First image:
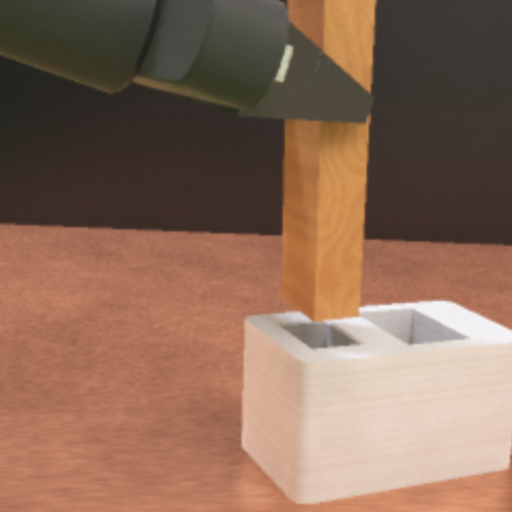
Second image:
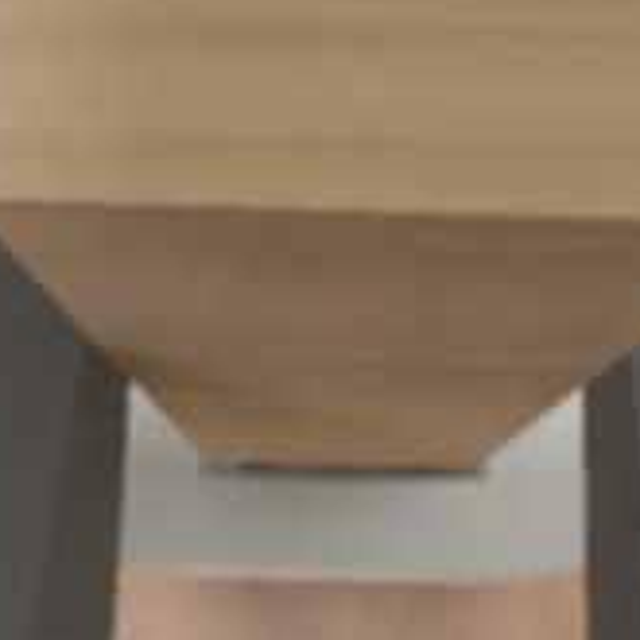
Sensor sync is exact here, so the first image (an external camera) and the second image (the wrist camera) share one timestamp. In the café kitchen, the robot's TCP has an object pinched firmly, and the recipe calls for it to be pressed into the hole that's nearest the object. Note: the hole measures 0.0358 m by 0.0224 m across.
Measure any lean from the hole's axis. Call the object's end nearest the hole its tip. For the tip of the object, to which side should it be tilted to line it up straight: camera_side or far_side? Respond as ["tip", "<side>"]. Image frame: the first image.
["tip", "camera_side"]
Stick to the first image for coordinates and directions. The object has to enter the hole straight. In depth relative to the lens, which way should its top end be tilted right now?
Away from the lens
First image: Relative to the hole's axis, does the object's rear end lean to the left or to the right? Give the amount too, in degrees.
1 deg left
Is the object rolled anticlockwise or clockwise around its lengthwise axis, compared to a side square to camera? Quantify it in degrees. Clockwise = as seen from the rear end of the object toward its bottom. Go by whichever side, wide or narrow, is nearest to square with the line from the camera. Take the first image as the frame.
26 deg anticlockwise
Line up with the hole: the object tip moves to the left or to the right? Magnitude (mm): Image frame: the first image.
1 mm right
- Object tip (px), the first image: (319, 307)
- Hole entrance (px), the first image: (319, 333)
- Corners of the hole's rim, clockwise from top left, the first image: (278, 323), (325, 319), (362, 343), (313, 348)
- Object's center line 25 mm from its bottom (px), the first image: (321, 249)
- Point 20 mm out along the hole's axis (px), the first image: (321, 287)
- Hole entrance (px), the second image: (346, 391)
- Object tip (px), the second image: (343, 383)
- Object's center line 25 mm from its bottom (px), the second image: (347, 354)
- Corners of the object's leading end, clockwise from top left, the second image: (213, 300), (477, 308), (476, 467), (206, 460)
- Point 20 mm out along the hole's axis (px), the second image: (346, 366)
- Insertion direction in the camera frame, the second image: [-0.02, 0.22, 0.98]
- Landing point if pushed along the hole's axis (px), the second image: (344, 396)
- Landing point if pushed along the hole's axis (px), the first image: (317, 333)
